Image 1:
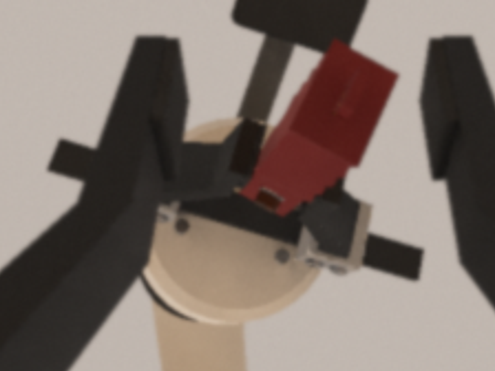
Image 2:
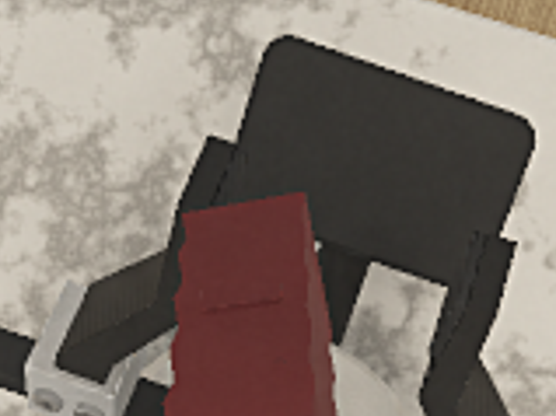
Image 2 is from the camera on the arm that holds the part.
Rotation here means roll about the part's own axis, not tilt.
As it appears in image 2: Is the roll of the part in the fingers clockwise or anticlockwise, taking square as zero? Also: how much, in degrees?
anticlockwise, 11°

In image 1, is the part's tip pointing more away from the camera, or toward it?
toward

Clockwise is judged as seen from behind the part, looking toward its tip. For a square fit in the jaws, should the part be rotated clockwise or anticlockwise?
clockwise

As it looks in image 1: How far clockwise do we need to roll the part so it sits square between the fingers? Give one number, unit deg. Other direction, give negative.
-11

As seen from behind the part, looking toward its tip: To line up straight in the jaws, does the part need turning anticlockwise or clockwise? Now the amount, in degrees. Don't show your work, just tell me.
clockwise, 11°
